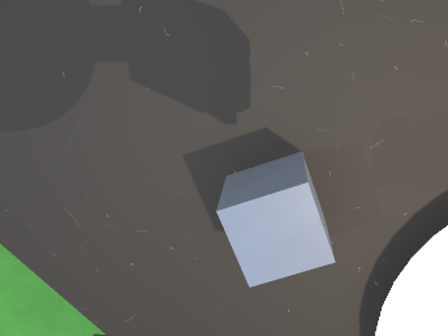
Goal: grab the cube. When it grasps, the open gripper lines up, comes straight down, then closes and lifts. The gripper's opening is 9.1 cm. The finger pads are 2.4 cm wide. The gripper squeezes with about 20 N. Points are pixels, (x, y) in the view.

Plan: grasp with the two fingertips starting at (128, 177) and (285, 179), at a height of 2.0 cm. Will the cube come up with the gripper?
No.
